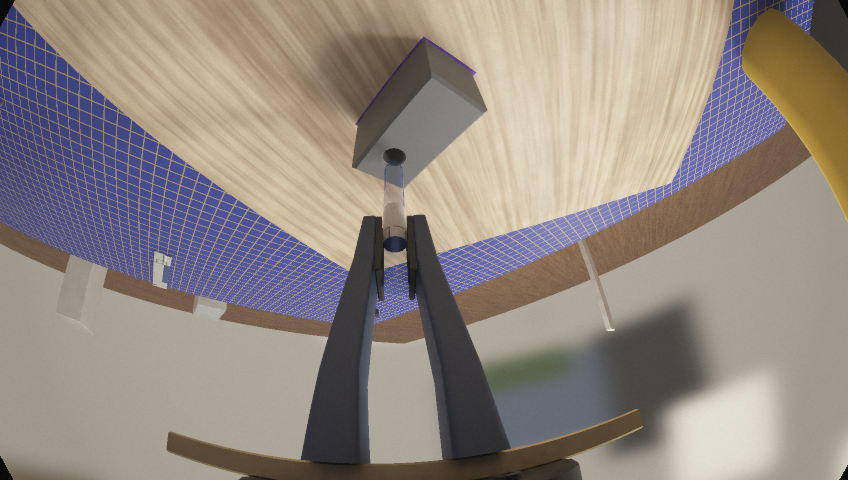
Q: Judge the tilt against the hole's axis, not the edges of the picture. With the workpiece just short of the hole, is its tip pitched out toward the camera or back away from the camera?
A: Back away from the camera
